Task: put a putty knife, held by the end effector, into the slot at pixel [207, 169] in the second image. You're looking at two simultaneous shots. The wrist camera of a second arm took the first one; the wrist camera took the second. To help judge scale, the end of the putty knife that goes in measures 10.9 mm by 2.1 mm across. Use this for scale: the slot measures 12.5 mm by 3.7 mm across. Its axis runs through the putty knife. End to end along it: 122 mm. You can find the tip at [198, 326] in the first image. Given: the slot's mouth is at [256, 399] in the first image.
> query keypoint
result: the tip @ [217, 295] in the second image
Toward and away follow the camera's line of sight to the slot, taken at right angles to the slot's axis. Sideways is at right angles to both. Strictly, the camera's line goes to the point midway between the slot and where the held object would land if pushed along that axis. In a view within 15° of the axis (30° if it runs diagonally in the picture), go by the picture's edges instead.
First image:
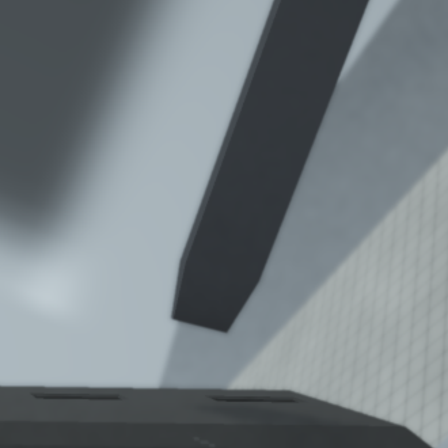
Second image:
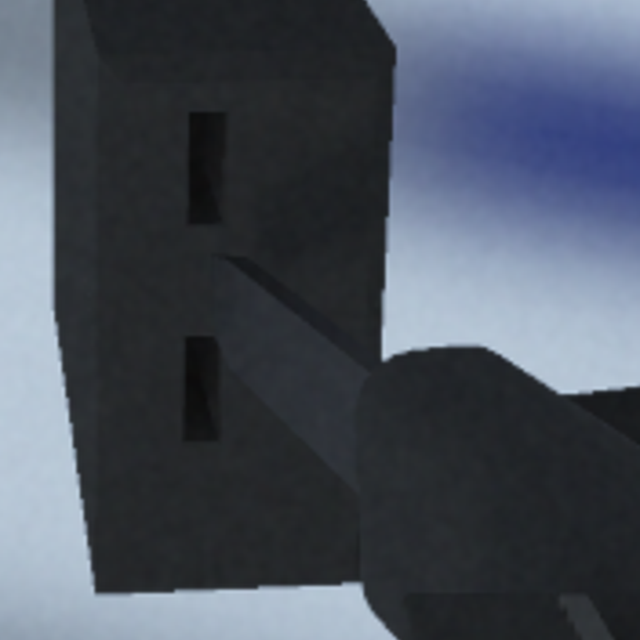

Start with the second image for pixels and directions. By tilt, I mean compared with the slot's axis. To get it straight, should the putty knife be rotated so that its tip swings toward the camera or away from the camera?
Toward the camera
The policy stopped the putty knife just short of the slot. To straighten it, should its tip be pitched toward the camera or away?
Its tip should be pitched toward the camera.
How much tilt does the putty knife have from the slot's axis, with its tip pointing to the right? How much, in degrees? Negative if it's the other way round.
-10.9
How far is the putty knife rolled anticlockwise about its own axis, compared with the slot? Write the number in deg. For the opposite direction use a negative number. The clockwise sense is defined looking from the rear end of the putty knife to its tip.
1.0
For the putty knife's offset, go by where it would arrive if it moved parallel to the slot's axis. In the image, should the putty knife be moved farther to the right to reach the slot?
Yes
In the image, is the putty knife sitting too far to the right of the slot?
No
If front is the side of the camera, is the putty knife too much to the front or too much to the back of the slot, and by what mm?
Too much to the back, 8.7 mm.
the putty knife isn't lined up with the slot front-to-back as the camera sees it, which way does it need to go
forward, toward the camera
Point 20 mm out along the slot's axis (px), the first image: [270, 257]
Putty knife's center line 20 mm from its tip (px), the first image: [251, 184]
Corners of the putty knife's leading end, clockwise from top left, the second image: [210, 255], [221, 254], [224, 334], [214, 335]
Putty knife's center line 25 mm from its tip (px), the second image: [293, 360]
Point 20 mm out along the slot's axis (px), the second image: [235, 253]
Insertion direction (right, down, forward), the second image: [-0.07, -0.30, 0.95]
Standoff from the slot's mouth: 10.3 mm
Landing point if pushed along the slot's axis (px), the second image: [203, 251]
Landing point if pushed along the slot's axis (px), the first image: [192, 398]
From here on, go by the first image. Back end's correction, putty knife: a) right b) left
b
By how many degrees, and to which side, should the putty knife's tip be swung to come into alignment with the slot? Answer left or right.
14.7 degrees, right
